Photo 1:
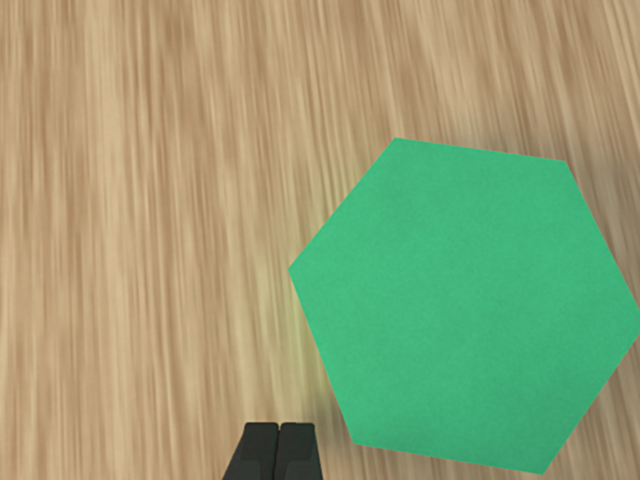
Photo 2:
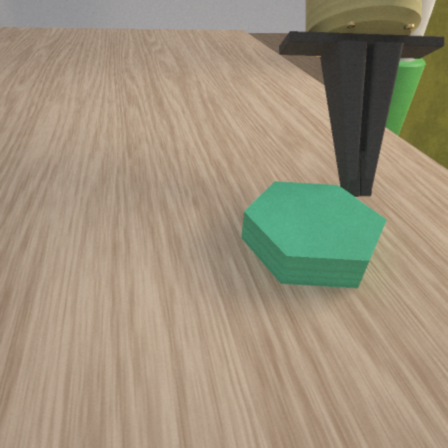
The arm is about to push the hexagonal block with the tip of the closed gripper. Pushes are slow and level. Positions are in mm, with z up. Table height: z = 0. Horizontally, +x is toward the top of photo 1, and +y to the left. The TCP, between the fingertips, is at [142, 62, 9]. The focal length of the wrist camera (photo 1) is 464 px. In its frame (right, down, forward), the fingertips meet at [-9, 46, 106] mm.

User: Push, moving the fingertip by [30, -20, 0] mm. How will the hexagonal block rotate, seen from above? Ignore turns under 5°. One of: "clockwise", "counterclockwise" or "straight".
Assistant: clockwise

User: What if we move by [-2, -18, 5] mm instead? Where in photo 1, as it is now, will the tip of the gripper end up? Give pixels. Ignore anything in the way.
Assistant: [360, 458]

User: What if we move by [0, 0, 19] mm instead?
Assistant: [270, 467]
